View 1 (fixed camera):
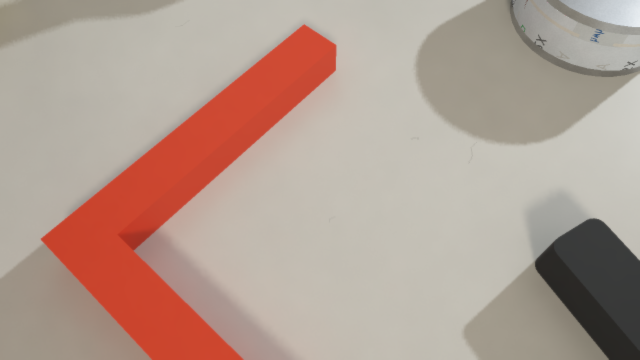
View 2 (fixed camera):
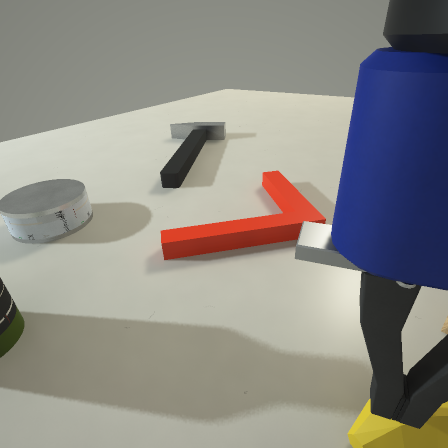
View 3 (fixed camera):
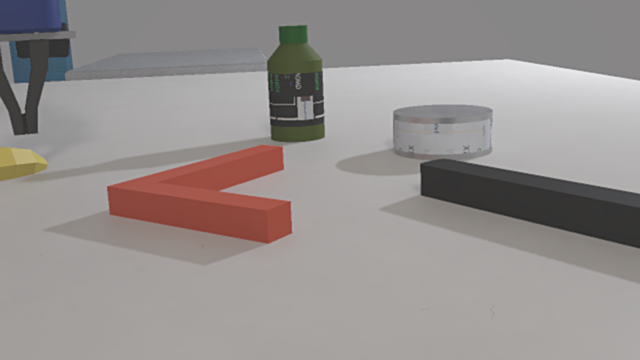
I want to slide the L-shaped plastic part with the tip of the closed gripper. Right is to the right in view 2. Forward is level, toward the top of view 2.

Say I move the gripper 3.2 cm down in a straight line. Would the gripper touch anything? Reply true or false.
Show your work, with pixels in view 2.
Path of the gripper's tip: [393, 407] to [377, 441]
Height above the table: 3.3 cm to 0.1 cm
After 1.1 cm, a finger hits the banana at [408, 415].
Answer: true
